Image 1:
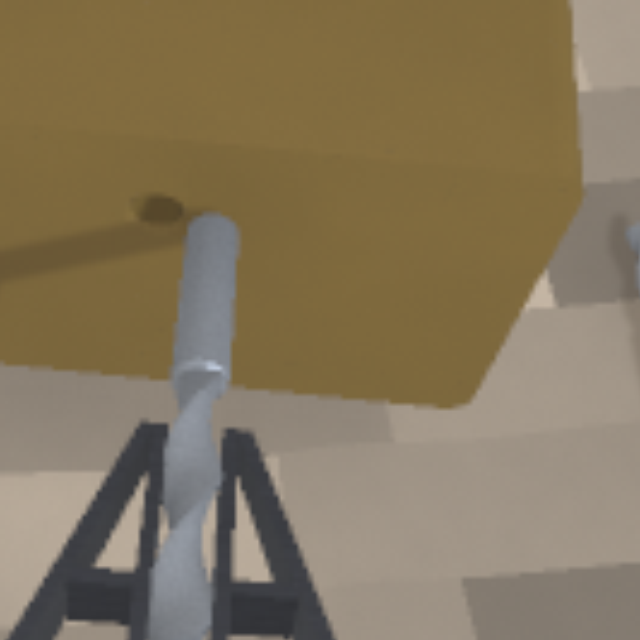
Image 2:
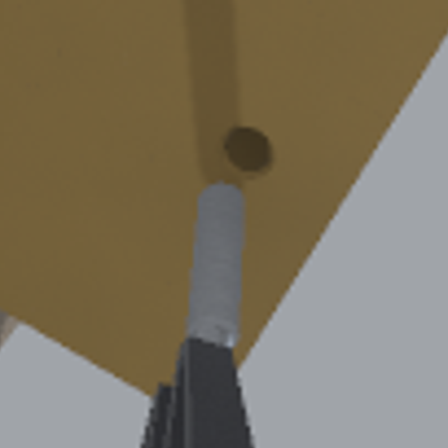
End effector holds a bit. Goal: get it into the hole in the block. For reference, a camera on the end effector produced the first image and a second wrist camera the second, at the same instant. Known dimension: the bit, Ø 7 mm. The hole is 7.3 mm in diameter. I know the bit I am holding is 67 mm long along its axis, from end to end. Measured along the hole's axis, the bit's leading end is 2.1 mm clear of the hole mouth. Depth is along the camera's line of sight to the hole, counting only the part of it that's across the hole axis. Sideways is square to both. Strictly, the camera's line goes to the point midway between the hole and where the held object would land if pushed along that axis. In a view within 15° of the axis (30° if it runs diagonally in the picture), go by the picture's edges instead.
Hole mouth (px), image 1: (156, 213)
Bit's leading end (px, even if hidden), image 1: (212, 231)
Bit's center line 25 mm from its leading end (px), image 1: (202, 354)
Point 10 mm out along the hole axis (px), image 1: (148, 274)
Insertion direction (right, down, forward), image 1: [0.10, -0.89, 0.44]
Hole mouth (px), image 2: (246, 152)
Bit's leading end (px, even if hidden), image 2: (221, 199)
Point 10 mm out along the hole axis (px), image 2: (224, 182)
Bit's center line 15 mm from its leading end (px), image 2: (217, 263)
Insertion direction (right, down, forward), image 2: [0.35, -0.56, 0.75]
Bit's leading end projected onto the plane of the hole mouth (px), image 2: (226, 192)
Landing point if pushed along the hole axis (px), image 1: (214, 218)

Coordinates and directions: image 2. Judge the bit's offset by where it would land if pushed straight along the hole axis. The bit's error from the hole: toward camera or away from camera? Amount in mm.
Away from camera, 8 mm.

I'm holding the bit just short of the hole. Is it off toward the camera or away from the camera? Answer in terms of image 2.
It's off away from the camera.
